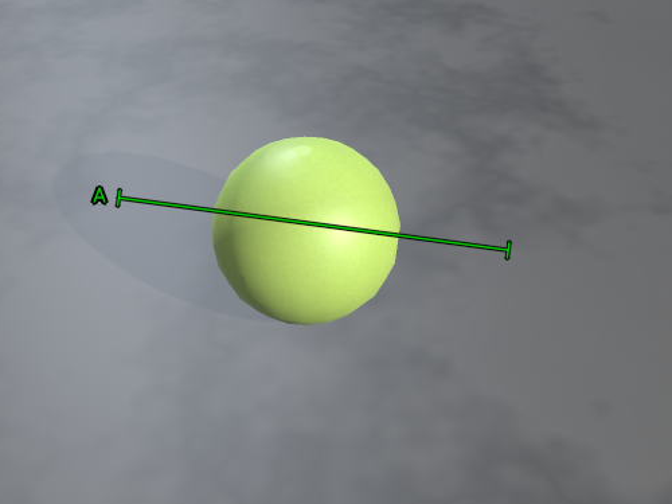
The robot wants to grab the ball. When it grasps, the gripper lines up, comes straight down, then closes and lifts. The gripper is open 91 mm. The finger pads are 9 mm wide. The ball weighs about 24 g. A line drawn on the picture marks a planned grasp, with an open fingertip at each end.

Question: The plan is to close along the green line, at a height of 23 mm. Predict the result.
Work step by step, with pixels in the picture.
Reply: Open fingertips: (118, 197) and (508, 250)
Way in: clear.
The fingers overlap it by 19 mm from their tips.
Width at the pads: 41 mm
Once gripped, the pads press on it about 10° from head-on.
Weight: about 24 g
Center of mass: (306, 230), 1 mm horizontally from the middle of where it's gripped
The pads can hold that.
Answer: It's held firmly, and lifts cleanly.
